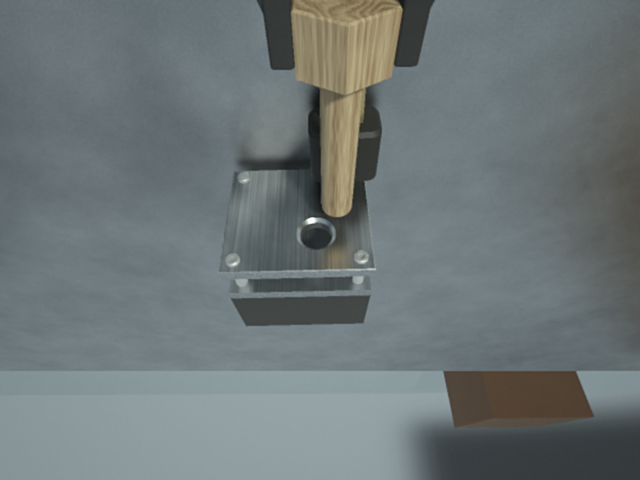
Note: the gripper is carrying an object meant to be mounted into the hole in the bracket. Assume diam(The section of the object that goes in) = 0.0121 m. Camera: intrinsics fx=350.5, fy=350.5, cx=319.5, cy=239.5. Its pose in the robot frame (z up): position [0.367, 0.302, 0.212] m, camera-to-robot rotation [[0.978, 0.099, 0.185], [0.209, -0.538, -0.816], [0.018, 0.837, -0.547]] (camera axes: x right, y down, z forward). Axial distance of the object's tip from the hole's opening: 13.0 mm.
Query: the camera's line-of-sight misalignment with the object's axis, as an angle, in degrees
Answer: 39
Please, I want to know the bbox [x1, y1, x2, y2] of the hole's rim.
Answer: [299, 220, 332, 247]
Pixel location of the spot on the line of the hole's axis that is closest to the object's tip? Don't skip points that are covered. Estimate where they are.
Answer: [315, 215]
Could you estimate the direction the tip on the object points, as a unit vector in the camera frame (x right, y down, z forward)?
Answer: [0.02, 0.54, 0.84]
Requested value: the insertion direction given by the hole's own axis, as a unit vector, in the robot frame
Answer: [0.22, -0.97, 0.00]
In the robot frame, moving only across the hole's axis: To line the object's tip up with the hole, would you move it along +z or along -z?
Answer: +z
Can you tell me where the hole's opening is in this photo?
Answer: [316, 233]
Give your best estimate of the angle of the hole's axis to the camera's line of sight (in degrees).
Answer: 34
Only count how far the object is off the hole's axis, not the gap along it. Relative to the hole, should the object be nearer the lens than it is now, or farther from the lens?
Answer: Nearer
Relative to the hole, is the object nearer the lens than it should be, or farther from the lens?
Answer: Farther
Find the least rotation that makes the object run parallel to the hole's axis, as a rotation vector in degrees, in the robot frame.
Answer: [0, 0, 0]
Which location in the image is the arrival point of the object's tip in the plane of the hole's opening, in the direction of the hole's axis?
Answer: [335, 223]
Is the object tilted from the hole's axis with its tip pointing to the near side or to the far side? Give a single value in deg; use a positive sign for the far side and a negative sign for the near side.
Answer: 0
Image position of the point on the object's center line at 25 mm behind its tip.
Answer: [338, 159]
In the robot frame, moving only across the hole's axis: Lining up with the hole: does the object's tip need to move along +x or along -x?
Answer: -x
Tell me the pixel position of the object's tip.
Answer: [336, 205]
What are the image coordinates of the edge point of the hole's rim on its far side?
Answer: [316, 220]
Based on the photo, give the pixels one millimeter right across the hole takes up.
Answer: 2.3
